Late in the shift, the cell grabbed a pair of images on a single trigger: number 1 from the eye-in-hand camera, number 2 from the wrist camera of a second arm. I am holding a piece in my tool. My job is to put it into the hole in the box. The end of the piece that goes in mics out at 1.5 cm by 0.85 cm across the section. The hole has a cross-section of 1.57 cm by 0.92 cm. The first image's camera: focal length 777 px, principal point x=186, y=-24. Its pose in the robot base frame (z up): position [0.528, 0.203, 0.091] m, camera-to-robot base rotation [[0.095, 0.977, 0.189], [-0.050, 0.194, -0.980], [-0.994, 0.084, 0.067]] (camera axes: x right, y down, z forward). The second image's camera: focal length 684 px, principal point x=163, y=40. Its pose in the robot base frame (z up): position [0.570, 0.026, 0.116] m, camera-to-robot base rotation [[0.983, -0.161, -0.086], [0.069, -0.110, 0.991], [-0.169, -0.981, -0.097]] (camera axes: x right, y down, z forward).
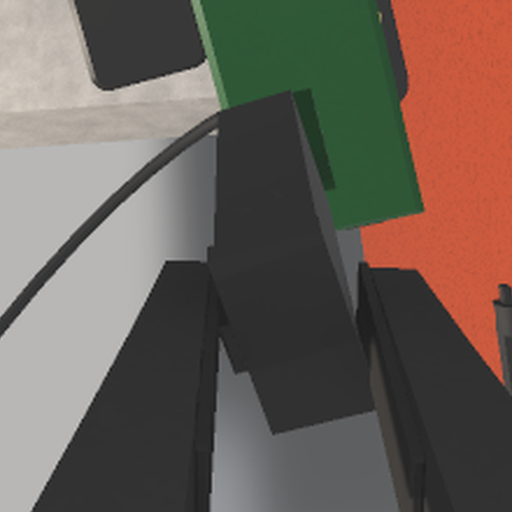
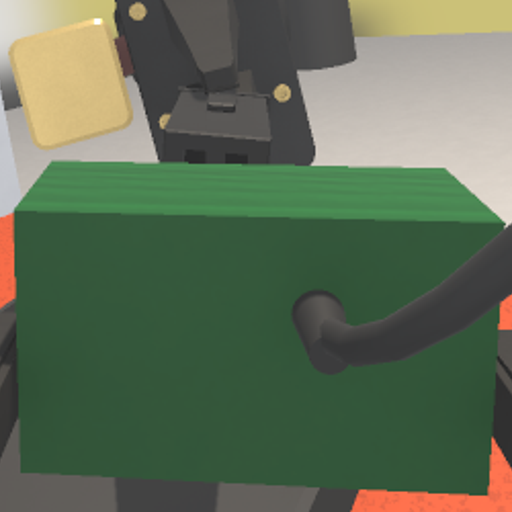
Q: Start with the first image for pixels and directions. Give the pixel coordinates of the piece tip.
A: x=274, y=157
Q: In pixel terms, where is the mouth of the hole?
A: x=292, y=146
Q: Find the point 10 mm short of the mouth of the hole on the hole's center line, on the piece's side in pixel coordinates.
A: x=297, y=177
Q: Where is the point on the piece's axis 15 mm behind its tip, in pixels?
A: x=283, y=231
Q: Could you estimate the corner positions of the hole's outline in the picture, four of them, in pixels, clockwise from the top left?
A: x=247, y=102, x=310, y=88, x=336, y=188, x=274, y=202
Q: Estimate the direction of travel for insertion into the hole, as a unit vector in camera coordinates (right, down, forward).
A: [0.06, -0.19, 0.98]
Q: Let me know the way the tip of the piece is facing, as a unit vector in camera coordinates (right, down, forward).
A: [0.05, -0.24, 0.97]
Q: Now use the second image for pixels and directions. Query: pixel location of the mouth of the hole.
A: x=295, y=238
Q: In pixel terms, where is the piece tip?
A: x=215, y=163
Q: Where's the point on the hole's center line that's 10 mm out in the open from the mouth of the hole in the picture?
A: x=285, y=205
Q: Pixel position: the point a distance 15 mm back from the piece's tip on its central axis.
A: x=219, y=135
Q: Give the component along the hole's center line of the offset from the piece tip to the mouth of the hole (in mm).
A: 21.5
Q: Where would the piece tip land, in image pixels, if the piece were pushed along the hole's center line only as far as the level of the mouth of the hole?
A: x=216, y=222
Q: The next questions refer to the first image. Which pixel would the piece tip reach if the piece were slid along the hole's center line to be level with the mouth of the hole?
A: x=266, y=93
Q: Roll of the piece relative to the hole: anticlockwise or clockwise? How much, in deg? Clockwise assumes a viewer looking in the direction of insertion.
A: 4° anticlockwise
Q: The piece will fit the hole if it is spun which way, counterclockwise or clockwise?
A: clockwise
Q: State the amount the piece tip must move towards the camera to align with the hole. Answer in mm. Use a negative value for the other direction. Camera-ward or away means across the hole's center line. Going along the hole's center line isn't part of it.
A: -8.3
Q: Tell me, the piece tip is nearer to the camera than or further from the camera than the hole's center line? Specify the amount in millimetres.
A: 8.3 mm nearer
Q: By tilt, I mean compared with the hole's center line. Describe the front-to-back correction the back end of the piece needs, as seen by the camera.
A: Leaning toward the camera
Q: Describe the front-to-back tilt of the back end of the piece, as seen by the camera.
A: Leaning away from the camera
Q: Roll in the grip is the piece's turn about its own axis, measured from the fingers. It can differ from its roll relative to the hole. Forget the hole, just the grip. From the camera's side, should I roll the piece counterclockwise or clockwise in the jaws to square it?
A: clockwise
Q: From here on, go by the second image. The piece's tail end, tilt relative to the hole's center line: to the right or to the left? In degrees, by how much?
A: 3° right
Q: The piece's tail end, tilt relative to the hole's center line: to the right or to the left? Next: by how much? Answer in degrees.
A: 3° right
